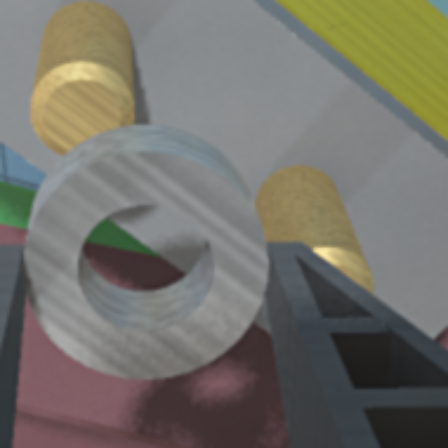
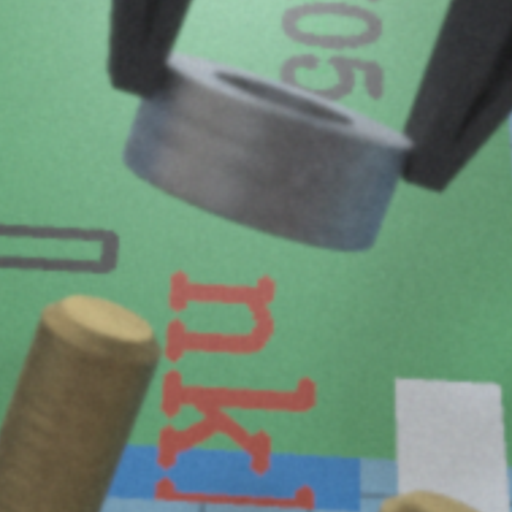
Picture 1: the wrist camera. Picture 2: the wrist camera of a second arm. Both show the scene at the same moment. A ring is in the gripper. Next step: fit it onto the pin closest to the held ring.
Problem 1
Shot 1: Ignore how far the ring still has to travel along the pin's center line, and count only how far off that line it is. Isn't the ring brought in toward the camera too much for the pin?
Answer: No

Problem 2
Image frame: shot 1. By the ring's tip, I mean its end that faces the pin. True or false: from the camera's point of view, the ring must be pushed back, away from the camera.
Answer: False

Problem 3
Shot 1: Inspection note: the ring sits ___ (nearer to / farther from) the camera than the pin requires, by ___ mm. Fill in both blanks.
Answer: Farther from, 5.2 mm

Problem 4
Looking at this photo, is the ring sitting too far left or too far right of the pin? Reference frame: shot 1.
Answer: It's sitting too far right.

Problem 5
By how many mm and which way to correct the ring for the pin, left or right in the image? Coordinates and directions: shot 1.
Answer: 5.3 mm left

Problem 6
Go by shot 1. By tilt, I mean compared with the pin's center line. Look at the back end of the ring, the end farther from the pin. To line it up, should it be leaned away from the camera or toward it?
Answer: Away

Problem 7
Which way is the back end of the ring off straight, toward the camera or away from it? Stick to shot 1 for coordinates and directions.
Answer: Toward the camera, by 5.7°.
